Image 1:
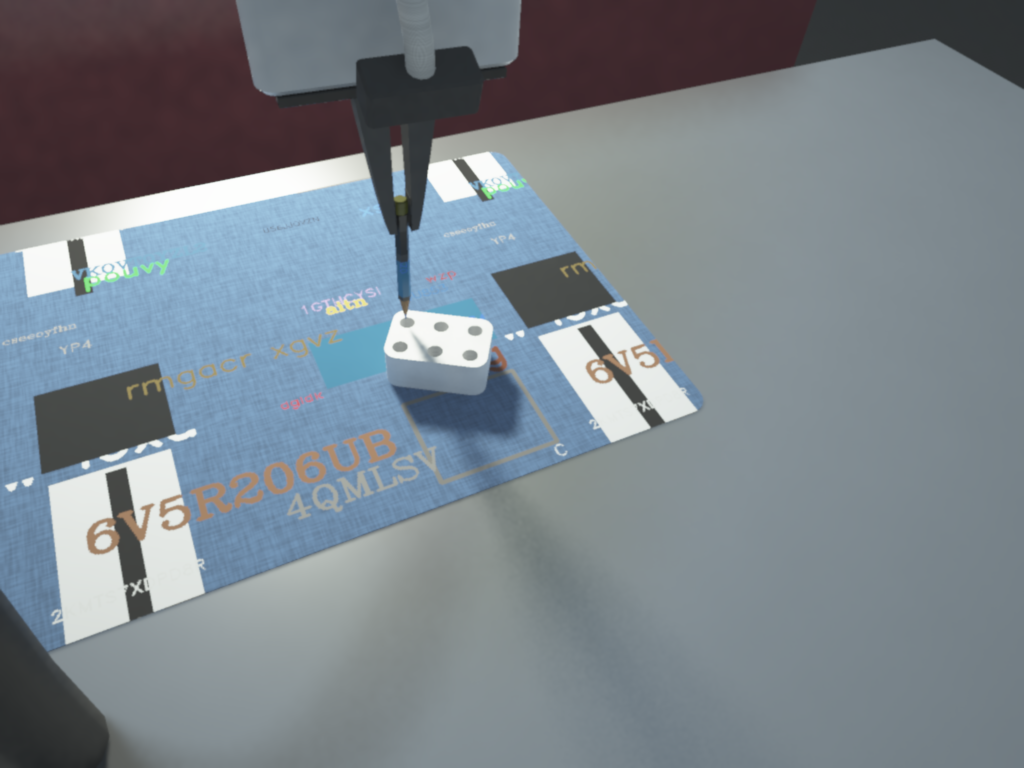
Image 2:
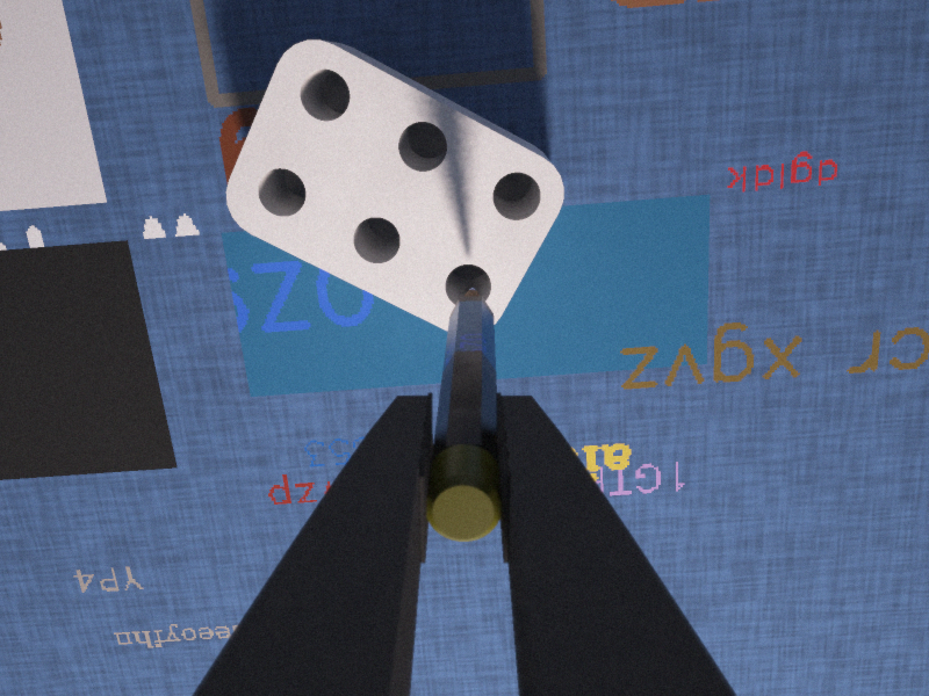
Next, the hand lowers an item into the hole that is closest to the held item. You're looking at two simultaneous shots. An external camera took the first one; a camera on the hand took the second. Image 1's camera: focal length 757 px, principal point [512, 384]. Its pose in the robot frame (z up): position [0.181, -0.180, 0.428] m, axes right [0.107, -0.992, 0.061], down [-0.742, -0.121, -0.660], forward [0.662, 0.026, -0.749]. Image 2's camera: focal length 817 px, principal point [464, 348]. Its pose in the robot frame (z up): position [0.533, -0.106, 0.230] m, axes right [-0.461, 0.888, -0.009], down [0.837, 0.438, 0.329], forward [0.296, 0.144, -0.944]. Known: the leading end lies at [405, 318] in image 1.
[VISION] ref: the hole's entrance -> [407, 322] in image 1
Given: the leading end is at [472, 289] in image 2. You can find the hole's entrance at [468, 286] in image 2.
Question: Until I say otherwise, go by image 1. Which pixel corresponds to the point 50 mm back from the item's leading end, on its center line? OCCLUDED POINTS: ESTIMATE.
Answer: [403, 265]
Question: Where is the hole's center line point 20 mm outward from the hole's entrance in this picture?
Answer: [406, 302]
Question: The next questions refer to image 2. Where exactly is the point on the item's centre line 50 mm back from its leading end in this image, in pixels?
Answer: [469, 360]
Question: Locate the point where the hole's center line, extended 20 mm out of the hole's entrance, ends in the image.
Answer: [467, 309]
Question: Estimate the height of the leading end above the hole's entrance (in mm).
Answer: 5.2 mm
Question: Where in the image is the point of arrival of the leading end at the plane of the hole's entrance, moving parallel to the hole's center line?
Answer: [472, 284]
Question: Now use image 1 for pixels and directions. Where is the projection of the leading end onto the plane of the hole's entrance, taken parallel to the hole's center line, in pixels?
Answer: [406, 323]
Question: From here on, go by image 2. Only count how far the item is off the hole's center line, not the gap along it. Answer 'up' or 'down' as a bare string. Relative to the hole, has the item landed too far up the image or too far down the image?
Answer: up
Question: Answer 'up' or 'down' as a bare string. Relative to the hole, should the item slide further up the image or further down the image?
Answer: down
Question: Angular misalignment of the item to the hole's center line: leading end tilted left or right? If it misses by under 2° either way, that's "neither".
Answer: neither
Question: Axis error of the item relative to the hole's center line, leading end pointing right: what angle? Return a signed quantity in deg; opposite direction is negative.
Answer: 1
